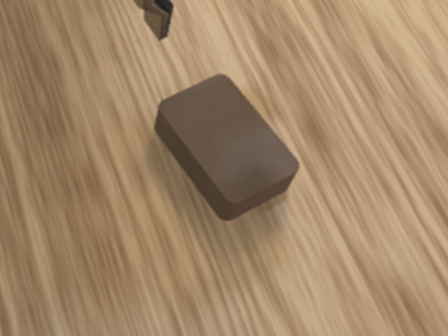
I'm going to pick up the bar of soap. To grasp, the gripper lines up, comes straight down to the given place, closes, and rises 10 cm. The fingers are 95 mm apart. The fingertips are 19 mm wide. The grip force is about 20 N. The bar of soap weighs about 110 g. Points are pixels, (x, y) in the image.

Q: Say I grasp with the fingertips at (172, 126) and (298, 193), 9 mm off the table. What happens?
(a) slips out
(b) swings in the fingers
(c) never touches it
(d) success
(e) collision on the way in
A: e
